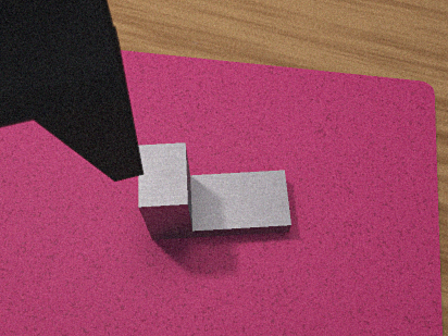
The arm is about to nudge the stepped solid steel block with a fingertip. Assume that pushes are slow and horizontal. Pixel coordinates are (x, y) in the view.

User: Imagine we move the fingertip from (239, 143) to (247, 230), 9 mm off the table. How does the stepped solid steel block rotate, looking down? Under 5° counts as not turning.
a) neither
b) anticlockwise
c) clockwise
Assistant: c
